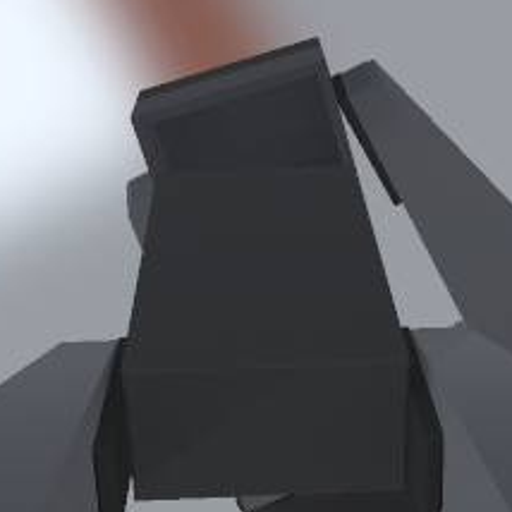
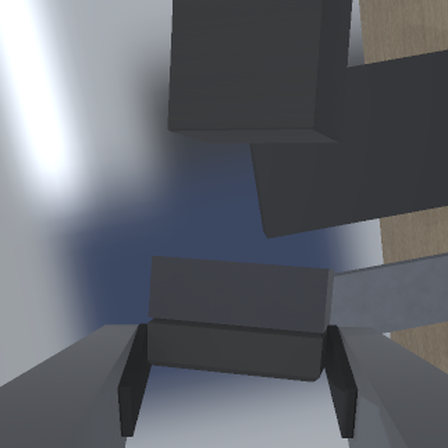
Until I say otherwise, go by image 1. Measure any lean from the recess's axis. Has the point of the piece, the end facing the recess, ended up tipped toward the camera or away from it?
Toward the camera

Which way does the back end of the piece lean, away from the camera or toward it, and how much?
Away from the camera, 3 degrees.

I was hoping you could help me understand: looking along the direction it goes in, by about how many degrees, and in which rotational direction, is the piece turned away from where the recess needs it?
15° clockwise

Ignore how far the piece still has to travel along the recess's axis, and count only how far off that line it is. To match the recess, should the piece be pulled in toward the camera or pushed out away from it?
Pulled in

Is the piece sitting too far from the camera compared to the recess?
Yes

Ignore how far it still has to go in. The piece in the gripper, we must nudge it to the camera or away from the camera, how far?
To the camera, 5.1 mm.

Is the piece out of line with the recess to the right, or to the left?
right

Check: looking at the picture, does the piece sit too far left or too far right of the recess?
Too far right

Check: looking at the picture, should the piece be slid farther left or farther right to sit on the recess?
Farther left
